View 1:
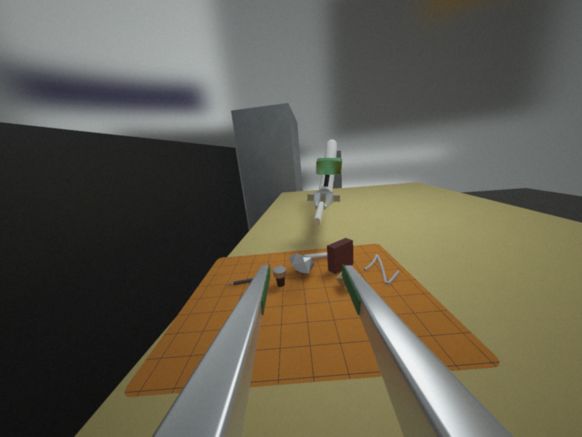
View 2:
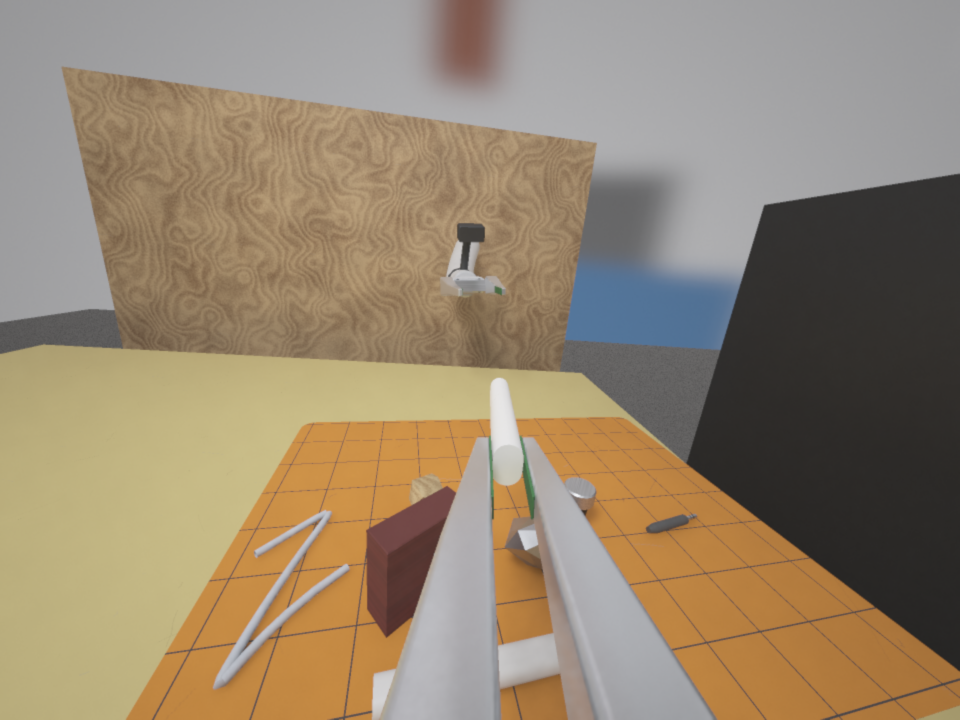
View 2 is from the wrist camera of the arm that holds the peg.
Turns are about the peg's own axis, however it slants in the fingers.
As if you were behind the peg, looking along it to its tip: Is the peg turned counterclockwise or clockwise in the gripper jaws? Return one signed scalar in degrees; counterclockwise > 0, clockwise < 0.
-5.2
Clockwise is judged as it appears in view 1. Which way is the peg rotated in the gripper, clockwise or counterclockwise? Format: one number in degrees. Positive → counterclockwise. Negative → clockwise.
+5.2
